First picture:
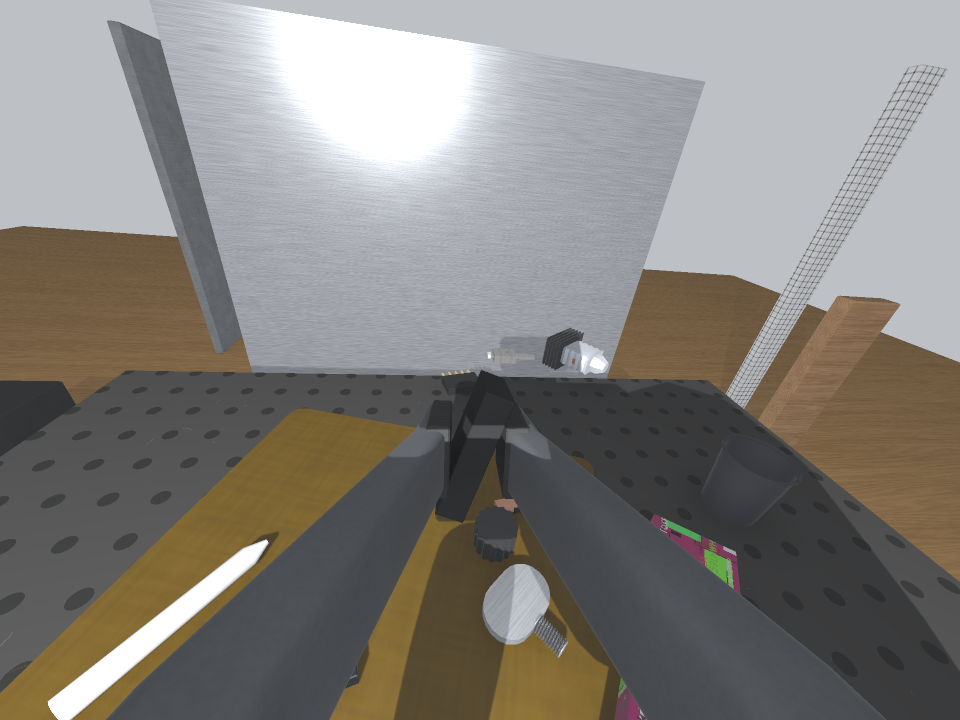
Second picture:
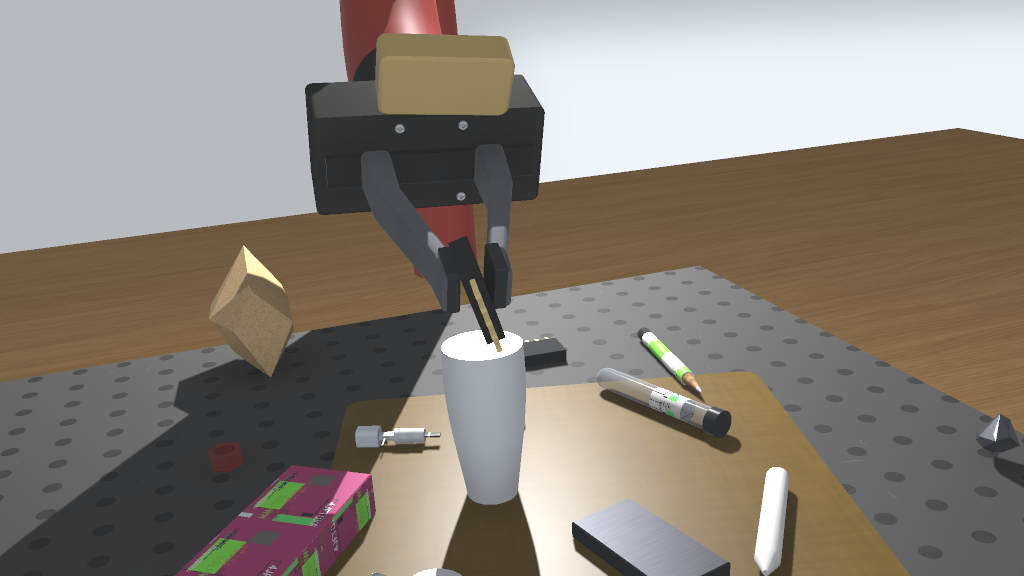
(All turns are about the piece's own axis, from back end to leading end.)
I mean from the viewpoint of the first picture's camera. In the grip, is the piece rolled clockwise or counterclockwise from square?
Clockwise
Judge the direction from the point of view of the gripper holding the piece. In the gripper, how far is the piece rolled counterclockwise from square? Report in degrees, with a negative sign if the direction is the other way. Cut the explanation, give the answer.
-20
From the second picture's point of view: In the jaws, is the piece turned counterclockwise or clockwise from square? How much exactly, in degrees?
20° counterclockwise
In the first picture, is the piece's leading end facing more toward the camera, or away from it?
Away
